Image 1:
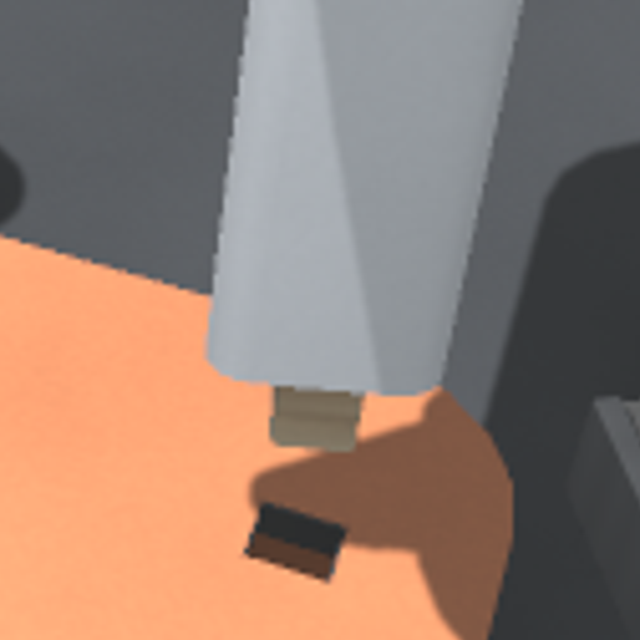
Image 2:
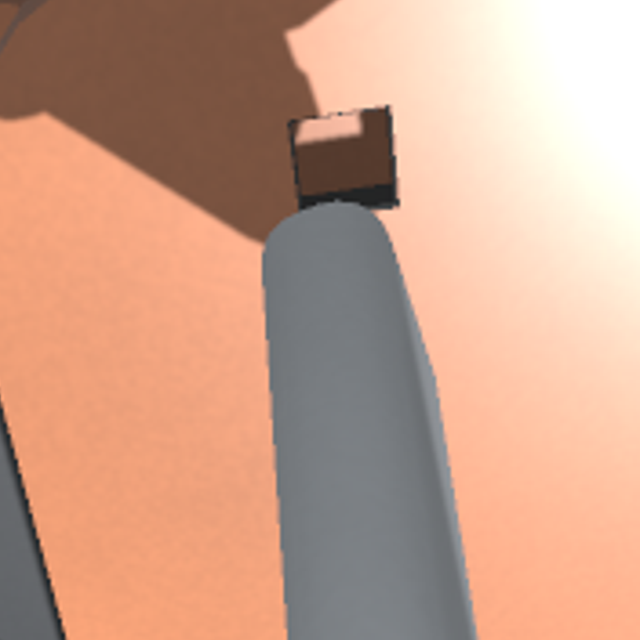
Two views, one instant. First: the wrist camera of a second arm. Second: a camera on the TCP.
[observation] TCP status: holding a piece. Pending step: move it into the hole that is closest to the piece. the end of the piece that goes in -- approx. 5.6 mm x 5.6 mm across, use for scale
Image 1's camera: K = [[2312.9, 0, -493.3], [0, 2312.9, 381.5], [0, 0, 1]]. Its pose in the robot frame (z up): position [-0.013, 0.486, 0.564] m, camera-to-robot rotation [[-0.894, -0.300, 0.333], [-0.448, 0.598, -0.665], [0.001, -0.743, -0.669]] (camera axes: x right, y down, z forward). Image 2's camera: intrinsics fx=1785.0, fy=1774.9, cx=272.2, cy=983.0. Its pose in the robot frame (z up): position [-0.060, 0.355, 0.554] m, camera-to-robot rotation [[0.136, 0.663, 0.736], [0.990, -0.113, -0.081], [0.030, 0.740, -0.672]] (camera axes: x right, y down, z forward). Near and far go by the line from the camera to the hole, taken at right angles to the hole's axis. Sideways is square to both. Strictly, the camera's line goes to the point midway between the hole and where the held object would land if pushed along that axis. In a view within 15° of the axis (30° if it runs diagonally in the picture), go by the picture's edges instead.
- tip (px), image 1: (310, 426)
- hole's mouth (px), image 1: (295, 541)
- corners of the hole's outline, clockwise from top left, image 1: (264, 502), (344, 528), (327, 580), (246, 553)
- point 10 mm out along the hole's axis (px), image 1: (328, 440)
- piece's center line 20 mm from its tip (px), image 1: (350, 191)
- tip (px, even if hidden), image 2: (344, 265)
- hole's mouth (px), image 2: (344, 165)
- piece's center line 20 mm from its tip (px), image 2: (370, 484)
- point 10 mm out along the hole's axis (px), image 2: (354, 239)
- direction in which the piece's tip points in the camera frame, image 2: [-0.04, -0.80, 0.59]
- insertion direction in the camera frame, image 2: [-0.03, -0.74, 0.67]
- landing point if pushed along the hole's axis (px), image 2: (335, 189)
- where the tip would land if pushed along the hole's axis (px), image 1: (278, 528)
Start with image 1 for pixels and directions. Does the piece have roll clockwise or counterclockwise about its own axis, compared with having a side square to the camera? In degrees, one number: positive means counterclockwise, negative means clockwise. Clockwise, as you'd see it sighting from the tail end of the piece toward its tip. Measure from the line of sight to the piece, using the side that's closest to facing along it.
6
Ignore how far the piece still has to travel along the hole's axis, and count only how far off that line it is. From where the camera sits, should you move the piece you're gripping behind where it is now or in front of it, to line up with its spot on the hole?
In front
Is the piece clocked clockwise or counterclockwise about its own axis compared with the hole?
counterclockwise
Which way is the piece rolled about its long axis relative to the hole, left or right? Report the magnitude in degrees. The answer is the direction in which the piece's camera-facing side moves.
12° right
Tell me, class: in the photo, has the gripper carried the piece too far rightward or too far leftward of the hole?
It has carried it too far leftward.
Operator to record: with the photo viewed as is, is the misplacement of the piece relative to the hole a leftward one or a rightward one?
Leftward
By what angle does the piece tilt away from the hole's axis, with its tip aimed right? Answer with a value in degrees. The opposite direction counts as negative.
6
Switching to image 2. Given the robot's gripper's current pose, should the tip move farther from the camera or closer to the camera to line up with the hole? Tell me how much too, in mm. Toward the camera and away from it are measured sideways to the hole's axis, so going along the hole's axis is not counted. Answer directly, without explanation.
1 mm closer
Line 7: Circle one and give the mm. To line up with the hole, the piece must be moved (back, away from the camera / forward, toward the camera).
Forward, toward the camera, 1 mm
